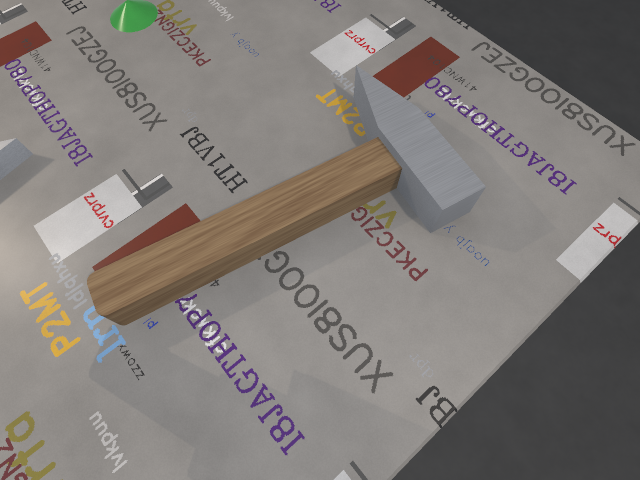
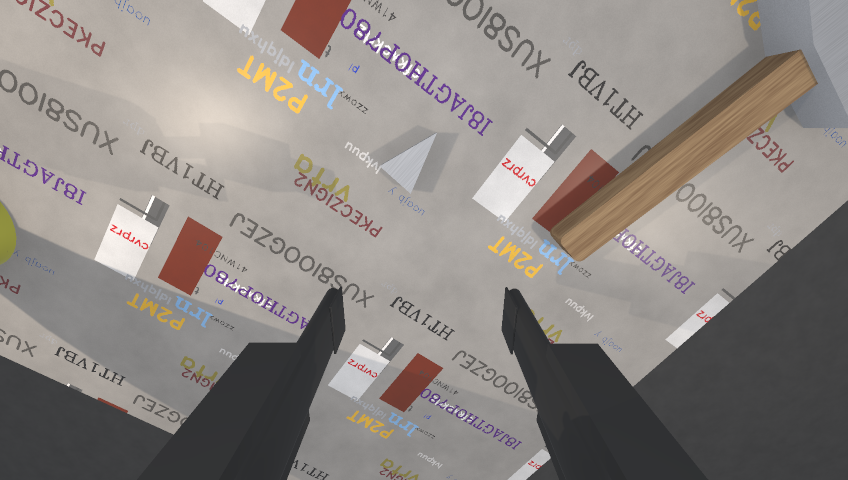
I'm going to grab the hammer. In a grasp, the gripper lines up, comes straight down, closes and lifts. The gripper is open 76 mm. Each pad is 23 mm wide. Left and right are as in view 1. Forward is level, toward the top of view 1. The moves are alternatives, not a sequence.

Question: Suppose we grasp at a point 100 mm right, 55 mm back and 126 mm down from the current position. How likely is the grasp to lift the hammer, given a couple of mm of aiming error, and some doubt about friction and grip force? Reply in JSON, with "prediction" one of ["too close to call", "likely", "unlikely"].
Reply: {"prediction": "unlikely"}

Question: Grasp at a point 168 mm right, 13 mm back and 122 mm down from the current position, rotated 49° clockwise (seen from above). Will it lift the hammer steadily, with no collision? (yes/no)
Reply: no

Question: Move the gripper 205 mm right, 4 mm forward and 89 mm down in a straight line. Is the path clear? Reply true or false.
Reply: true
